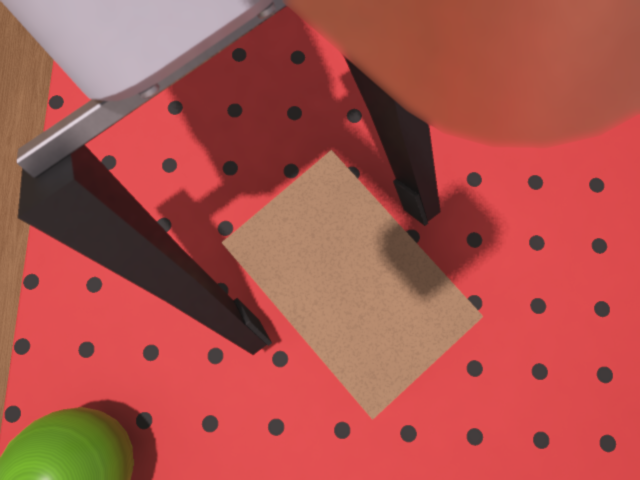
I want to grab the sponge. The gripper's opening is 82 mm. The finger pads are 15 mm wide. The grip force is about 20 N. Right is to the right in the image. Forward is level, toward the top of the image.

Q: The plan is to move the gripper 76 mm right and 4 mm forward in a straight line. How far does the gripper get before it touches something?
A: About 13 mm
